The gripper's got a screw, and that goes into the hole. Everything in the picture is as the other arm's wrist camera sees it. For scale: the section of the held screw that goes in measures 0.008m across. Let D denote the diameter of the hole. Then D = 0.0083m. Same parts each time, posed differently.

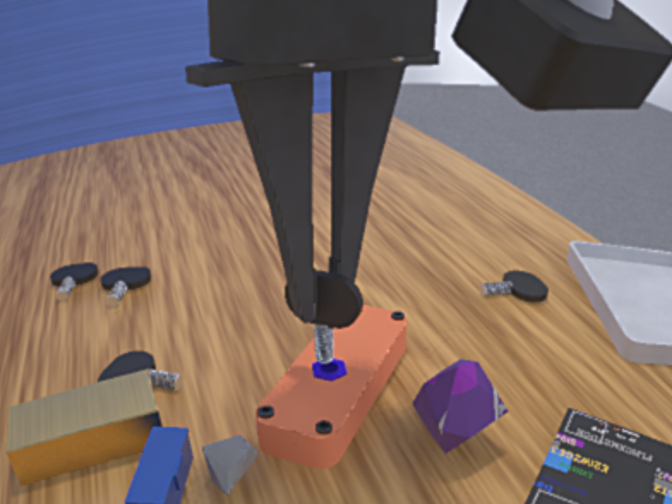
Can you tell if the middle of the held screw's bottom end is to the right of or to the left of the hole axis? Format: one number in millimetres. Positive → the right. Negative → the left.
-2.0
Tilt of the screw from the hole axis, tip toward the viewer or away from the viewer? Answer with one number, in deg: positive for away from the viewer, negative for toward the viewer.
0
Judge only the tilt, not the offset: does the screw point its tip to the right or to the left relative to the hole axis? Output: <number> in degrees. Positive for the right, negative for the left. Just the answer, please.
0
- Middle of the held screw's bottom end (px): (324, 358)
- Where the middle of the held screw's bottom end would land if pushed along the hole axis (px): (324, 363)

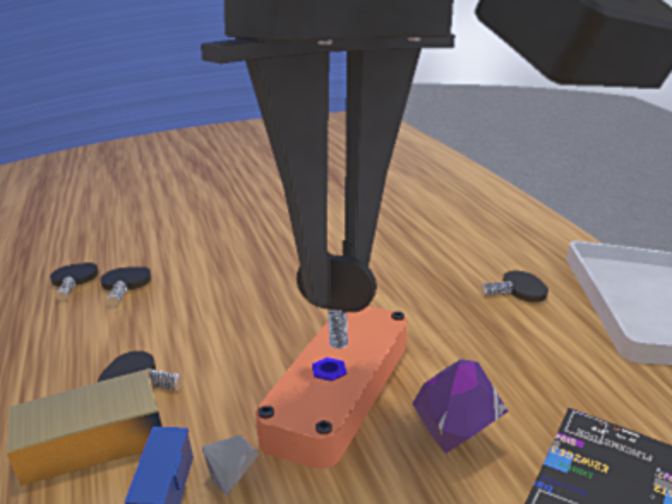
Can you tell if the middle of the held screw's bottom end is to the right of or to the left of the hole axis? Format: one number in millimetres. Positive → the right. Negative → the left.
4.1
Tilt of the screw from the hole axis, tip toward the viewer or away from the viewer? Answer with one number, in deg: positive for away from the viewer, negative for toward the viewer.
-1
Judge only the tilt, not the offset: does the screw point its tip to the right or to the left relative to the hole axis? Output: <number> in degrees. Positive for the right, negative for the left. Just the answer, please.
2
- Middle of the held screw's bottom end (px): (338, 344)
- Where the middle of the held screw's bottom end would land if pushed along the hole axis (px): (338, 363)

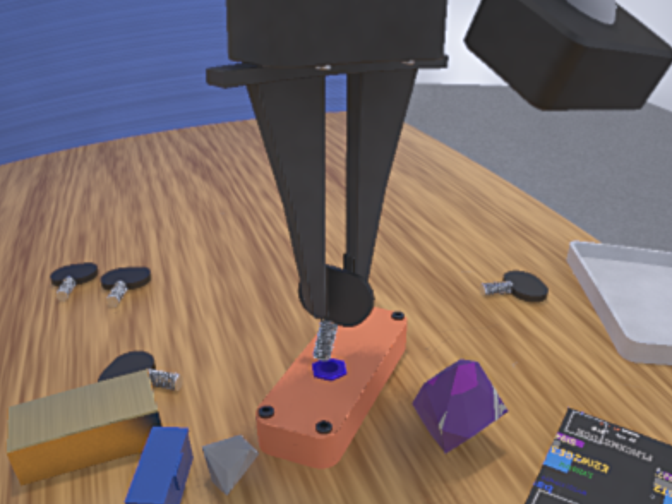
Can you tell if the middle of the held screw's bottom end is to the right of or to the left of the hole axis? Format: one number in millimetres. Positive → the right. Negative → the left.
-3.3
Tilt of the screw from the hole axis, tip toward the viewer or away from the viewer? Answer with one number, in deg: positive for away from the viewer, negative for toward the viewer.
-8
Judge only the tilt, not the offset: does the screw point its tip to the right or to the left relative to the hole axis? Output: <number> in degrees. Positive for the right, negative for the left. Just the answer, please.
-13
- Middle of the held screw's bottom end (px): (321, 356)
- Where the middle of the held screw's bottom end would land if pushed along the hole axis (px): (321, 358)

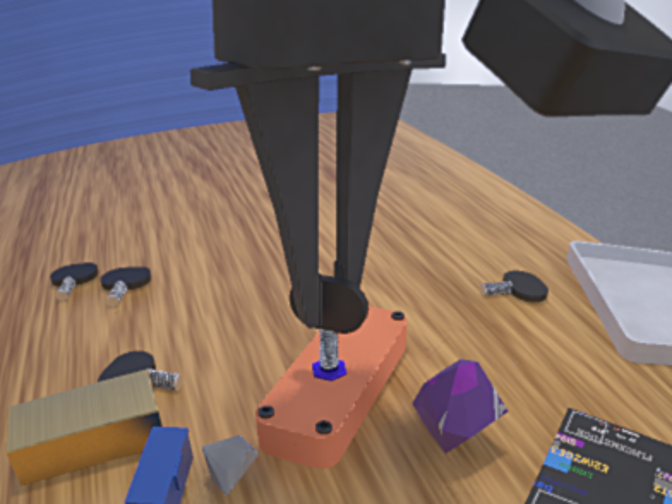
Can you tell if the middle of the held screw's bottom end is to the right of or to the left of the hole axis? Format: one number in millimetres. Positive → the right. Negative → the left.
0.0
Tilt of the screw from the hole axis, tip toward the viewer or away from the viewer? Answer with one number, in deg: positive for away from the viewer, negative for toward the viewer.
0
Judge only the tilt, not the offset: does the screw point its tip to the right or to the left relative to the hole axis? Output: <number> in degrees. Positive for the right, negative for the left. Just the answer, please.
0
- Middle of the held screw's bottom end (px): (329, 363)
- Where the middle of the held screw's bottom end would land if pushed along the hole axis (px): (329, 367)

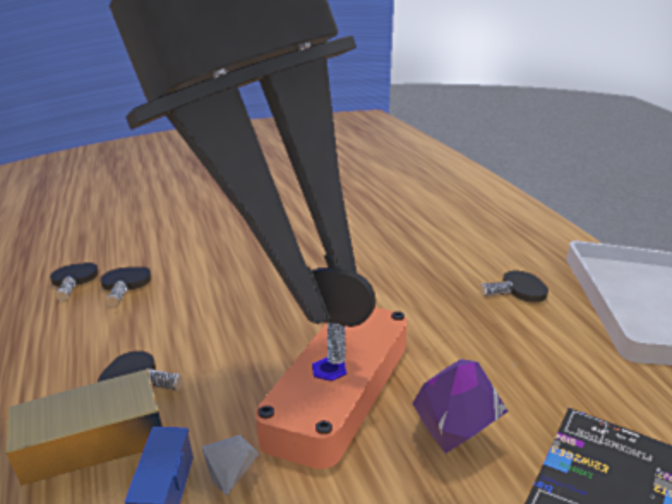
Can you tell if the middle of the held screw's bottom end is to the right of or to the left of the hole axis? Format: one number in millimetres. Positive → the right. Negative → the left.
3.2
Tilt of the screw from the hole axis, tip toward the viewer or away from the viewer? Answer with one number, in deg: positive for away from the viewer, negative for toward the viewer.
-5
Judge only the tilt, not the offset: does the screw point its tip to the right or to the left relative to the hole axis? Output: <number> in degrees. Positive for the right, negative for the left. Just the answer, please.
0
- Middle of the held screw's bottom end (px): (336, 359)
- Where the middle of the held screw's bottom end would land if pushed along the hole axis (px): (336, 364)

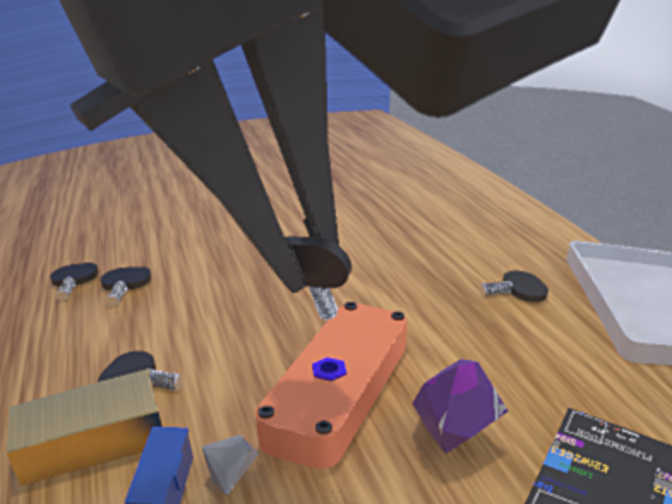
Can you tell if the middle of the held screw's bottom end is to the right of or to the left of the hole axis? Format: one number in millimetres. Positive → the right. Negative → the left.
0.1
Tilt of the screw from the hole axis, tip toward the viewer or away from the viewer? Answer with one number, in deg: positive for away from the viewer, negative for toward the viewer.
16
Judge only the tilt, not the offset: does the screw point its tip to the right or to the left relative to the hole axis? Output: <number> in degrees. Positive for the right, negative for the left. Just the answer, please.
14
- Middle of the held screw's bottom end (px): (328, 313)
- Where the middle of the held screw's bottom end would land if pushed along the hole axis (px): (329, 361)

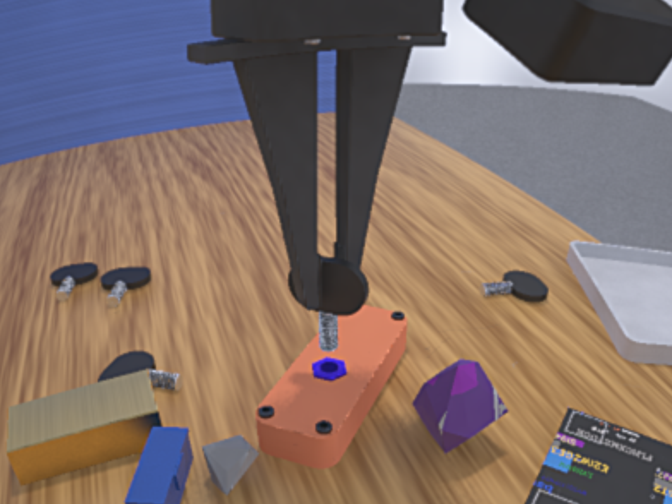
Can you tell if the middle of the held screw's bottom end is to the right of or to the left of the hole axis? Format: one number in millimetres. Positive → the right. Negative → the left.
-0.1
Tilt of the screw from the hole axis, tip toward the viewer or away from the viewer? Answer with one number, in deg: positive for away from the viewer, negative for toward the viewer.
0
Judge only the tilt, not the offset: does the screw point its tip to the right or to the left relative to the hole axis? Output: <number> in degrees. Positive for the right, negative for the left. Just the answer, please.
0
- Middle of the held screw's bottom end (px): (328, 347)
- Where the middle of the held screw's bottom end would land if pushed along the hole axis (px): (329, 367)
